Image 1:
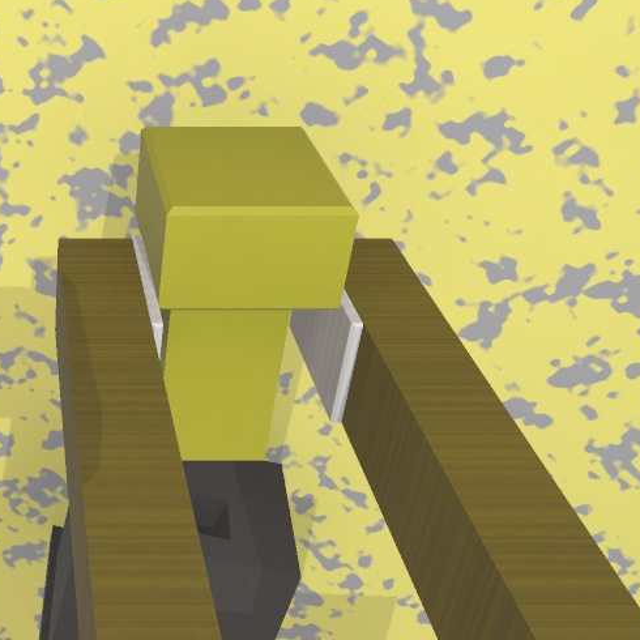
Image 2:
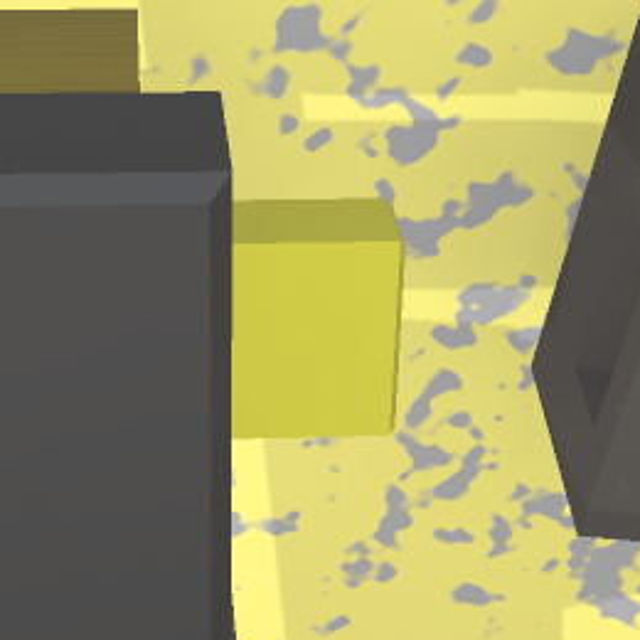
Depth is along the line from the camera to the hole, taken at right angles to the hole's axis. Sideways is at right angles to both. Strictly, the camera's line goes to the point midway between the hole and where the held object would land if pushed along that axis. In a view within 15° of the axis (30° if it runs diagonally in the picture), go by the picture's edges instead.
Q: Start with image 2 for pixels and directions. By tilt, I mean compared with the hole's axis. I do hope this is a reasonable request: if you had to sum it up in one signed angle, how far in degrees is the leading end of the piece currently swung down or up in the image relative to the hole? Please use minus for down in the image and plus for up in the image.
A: +7°
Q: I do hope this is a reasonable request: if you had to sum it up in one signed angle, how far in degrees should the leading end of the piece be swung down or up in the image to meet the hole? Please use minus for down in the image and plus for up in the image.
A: -7°
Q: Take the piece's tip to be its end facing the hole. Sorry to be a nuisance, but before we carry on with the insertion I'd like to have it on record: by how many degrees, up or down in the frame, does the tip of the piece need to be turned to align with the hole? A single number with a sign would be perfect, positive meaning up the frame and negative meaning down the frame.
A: -7°
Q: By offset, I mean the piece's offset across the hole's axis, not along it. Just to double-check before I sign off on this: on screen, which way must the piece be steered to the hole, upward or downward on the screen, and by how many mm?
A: Upward, 3 mm
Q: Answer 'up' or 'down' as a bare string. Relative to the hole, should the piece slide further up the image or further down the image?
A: up
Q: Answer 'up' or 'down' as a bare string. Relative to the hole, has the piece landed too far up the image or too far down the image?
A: down
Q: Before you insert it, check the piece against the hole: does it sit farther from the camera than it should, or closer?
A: Closer
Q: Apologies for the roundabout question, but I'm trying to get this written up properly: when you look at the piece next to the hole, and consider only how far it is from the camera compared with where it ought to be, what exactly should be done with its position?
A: Move it farther from the camera
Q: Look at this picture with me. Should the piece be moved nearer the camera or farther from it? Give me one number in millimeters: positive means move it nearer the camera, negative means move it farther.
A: -3 mm
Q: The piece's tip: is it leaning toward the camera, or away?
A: toward
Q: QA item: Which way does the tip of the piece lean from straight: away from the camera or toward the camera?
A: The tip leans 3° toward the camera.
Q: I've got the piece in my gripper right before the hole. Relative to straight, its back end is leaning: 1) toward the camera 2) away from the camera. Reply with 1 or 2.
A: 2
